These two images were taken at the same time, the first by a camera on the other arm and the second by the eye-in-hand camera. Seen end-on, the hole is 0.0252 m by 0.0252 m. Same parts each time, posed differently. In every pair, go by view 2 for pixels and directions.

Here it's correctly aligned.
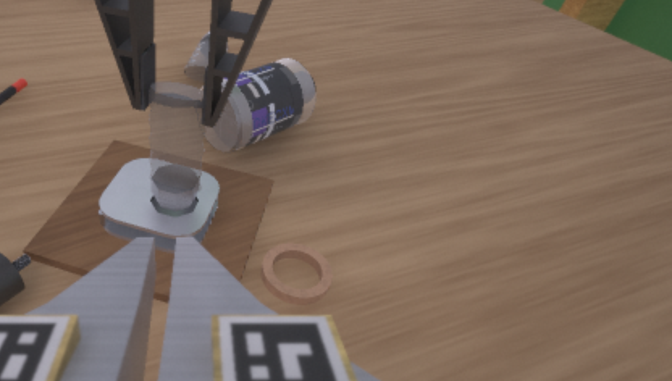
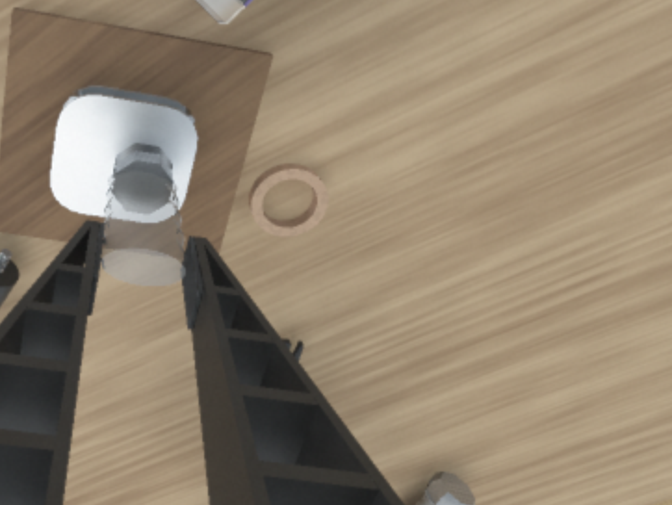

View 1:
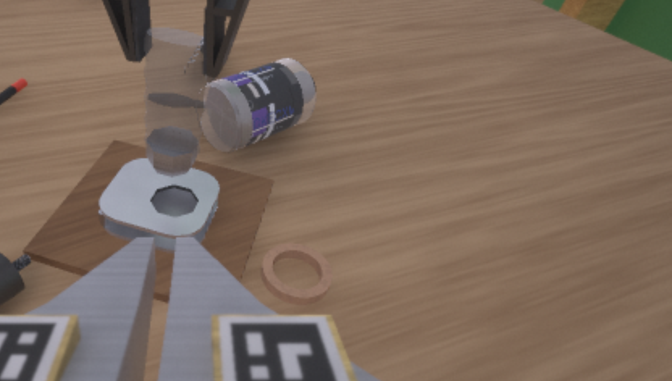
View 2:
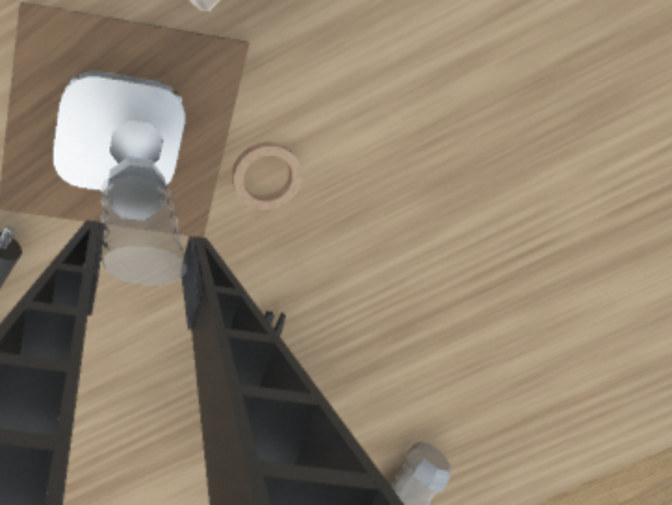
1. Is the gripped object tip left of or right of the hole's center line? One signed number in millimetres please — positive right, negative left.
-1.8
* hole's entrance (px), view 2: (136, 146)
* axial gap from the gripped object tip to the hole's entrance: 29.0 mm

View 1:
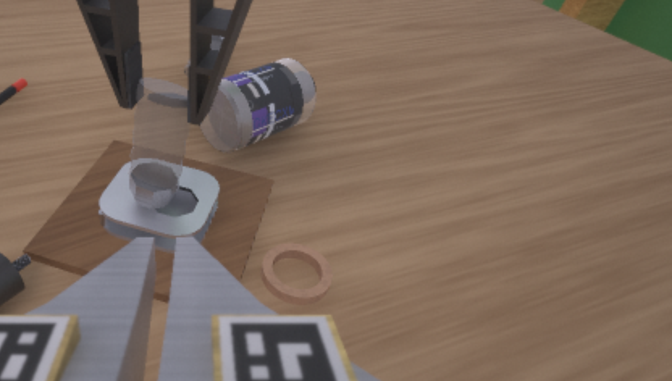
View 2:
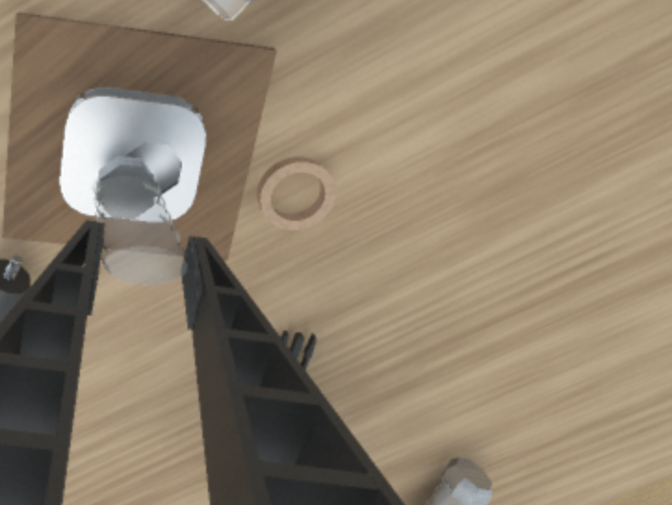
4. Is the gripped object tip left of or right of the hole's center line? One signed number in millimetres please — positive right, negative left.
-12.7
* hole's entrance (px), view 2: (152, 170)
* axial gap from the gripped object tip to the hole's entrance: 2.2 mm
